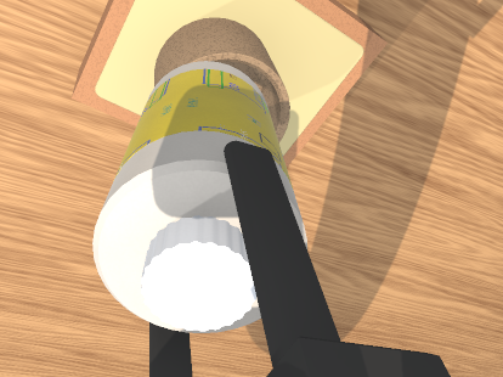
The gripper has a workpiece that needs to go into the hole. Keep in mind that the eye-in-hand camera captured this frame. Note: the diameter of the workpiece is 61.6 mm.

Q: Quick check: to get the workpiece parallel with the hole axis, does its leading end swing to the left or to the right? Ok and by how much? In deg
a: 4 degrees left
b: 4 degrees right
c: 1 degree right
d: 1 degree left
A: a
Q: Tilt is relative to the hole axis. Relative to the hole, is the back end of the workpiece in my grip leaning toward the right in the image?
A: No
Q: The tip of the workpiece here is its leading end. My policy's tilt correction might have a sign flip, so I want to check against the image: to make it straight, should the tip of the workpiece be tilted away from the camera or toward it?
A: The tip should be tilted toward the camera.
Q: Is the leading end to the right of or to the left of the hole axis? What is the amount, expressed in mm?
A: Left, 8.9 mm
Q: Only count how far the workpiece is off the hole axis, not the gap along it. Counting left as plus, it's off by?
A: 8.9 mm
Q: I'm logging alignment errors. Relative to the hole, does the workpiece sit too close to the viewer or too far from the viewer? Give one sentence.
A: It sits too close to the viewer.
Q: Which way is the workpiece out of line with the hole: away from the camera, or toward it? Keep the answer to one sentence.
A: It is out of line toward the camera.
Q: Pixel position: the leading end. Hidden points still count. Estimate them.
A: (207, 124)
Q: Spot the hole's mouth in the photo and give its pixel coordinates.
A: (223, 119)
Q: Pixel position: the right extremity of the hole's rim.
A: (281, 106)
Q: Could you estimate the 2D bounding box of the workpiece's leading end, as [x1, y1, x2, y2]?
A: [148, 65, 264, 175]
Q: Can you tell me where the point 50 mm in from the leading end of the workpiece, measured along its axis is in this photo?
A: (205, 168)
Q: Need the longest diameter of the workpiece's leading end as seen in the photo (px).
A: 116 px
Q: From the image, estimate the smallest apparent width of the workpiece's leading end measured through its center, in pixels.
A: 111 px
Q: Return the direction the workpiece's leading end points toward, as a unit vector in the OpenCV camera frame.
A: [-0.02, -0.52, 0.85]
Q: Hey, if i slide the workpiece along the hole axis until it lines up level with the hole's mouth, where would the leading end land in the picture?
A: (203, 106)
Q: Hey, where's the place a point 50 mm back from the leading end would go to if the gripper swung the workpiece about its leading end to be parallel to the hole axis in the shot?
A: (219, 185)
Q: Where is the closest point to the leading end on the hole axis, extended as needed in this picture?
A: (228, 137)
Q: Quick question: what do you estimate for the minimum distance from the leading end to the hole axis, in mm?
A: 13.7 mm
